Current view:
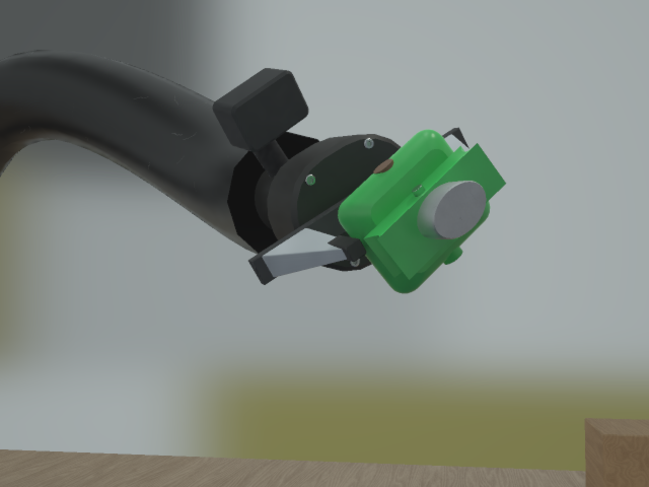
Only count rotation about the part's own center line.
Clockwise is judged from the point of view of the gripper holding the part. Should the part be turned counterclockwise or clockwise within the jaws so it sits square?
Counterclockwise
